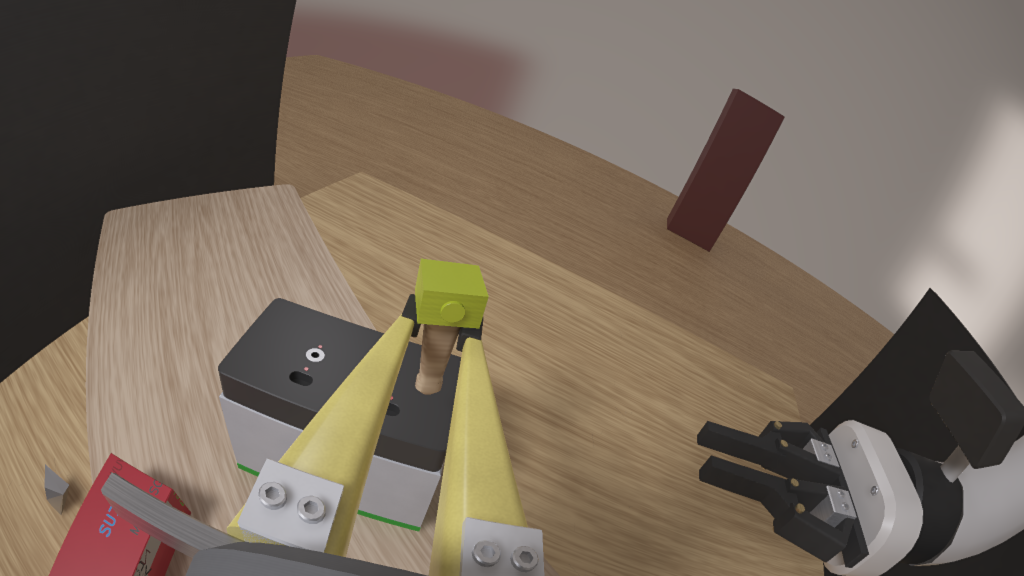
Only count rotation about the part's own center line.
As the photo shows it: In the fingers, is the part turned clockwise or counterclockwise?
counterclockwise

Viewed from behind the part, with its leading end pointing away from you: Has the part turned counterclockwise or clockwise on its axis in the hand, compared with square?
counterclockwise

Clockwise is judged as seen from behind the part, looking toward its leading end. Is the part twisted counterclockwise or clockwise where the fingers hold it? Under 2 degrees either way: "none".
counterclockwise
